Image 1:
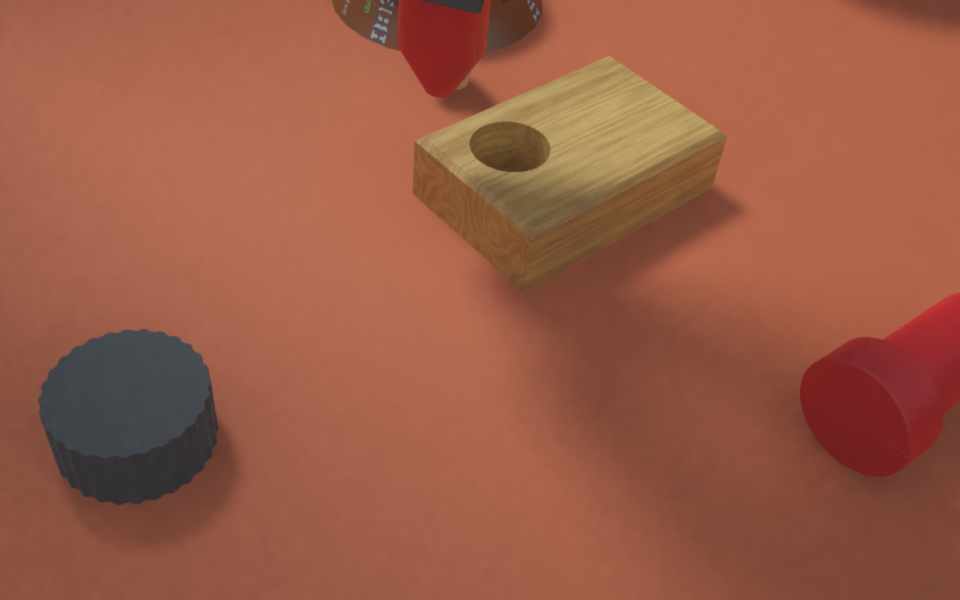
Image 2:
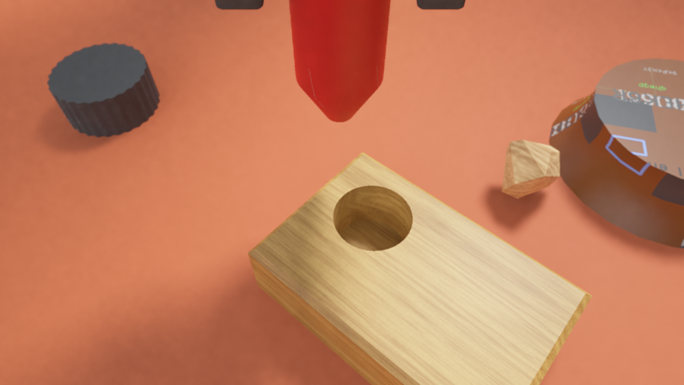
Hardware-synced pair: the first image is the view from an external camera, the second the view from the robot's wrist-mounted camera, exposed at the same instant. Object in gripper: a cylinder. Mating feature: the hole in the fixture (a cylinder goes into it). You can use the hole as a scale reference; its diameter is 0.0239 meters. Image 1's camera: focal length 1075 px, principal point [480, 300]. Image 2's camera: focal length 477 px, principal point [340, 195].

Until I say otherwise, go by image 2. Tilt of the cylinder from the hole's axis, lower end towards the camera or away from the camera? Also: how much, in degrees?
0°

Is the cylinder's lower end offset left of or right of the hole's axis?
left

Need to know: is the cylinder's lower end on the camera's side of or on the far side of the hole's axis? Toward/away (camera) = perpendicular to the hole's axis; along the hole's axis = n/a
far side

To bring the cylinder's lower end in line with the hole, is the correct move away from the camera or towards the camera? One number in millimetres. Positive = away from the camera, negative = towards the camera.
-20

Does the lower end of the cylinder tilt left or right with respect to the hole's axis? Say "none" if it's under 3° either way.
none

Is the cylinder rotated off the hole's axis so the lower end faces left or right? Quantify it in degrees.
0°
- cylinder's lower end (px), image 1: [439, 88]
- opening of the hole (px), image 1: [510, 146]
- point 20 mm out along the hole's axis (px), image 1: [517, 89]
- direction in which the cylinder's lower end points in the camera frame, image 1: [-0.08, 0.70, 0.71]
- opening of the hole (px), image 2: [372, 216]
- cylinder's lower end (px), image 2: [339, 112]
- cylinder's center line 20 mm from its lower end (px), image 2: [339, 53]
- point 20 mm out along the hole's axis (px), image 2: [376, 173]
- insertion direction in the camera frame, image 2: [0.00, 0.61, 0.79]
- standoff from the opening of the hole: 23 mm
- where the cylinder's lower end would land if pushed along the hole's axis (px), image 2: [339, 165]
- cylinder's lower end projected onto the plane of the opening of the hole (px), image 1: [435, 155]

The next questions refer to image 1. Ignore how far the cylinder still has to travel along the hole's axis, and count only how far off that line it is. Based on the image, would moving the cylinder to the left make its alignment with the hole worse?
Yes
